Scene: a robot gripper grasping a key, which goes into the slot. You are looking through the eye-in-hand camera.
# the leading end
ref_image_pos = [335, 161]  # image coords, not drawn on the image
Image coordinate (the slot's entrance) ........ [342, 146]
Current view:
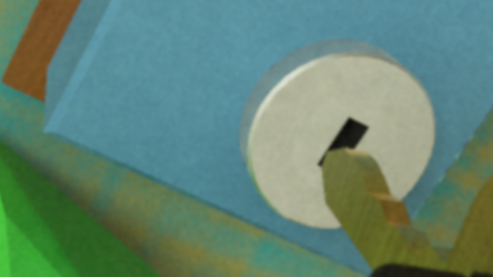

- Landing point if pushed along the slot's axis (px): [294, 104]
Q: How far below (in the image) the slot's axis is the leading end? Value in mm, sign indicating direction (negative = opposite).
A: -5.5
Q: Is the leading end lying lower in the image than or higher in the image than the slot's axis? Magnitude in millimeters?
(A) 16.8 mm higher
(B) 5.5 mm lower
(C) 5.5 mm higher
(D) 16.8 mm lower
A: C
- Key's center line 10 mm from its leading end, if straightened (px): [368, 209]
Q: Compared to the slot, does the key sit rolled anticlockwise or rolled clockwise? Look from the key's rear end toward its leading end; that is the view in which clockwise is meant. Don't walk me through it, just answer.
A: Anticlockwise
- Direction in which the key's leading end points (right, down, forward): [-0.16, -0.46, 0.87]
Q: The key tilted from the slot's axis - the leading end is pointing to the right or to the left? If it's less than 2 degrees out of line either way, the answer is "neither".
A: Left
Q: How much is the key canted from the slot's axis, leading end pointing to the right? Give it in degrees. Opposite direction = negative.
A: -4
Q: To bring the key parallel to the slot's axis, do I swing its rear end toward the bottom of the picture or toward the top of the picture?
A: Up
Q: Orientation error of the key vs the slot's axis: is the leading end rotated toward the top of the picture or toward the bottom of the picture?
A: Up
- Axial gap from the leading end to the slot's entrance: 15.8 mm
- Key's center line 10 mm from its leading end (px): [375, 213]
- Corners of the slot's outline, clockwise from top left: [348, 115], [369, 126], [337, 175], [316, 164]
